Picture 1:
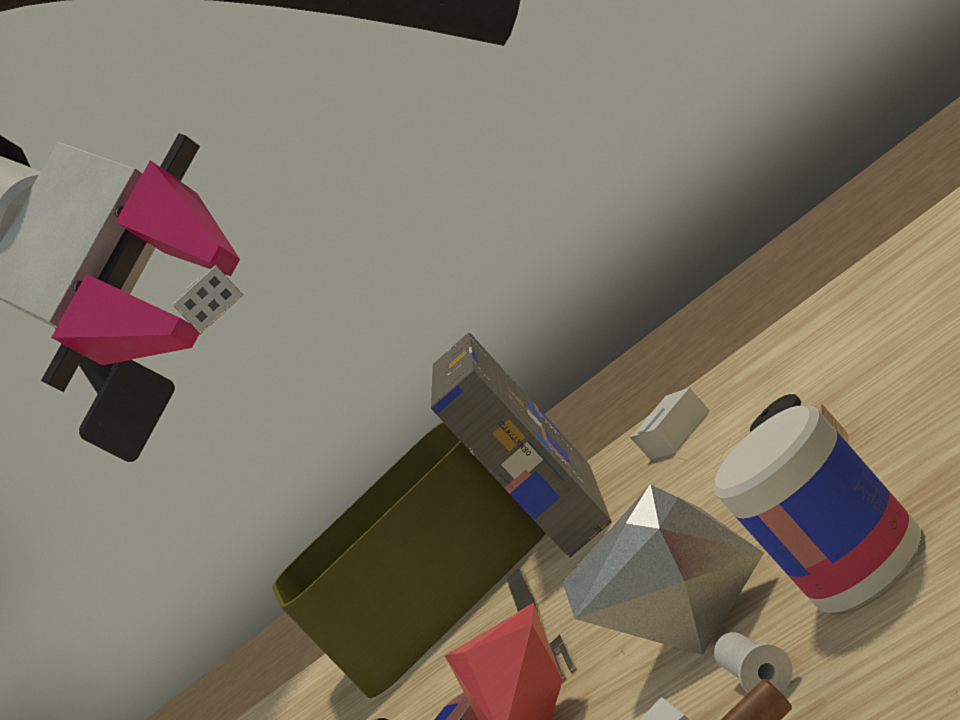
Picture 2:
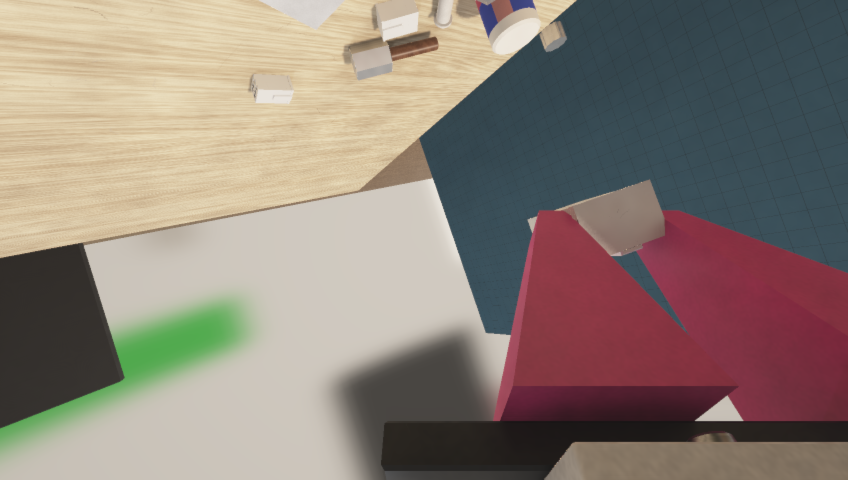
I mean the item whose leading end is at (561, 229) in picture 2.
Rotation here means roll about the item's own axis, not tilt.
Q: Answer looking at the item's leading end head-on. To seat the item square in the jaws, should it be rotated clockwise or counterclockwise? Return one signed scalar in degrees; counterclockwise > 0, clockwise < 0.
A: 19
